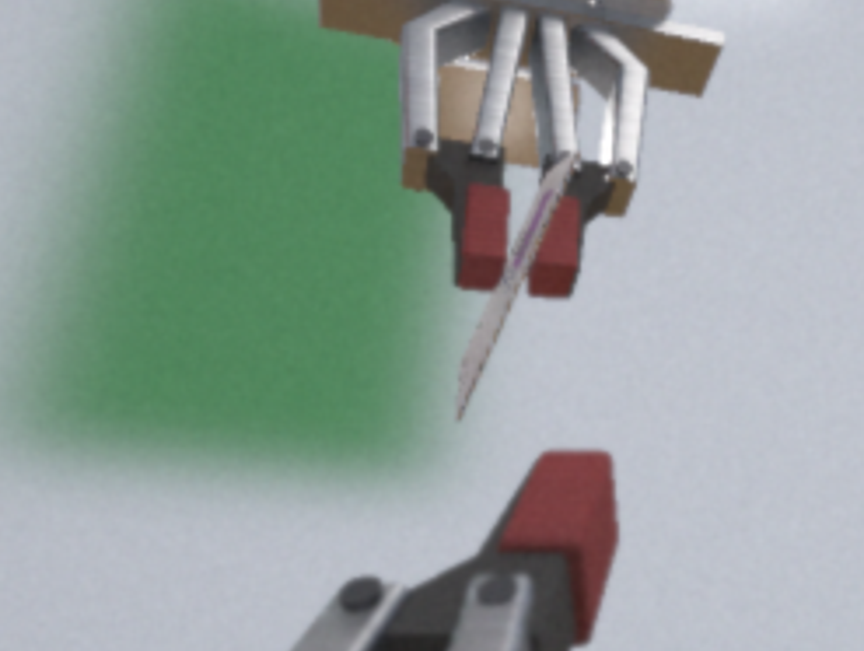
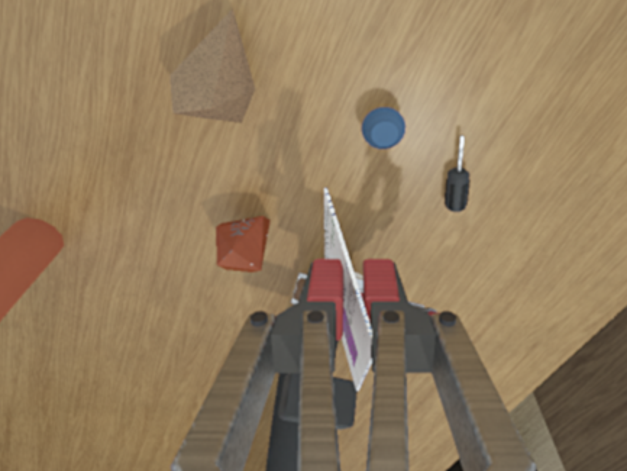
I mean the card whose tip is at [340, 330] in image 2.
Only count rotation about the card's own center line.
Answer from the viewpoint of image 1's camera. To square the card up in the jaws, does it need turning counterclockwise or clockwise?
Counterclockwise

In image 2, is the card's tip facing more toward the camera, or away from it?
Away

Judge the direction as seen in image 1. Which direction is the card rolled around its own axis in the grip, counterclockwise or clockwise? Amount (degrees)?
Clockwise, 17 degrees

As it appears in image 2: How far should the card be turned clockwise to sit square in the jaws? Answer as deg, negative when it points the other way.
17

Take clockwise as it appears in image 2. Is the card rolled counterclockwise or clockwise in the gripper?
Counterclockwise
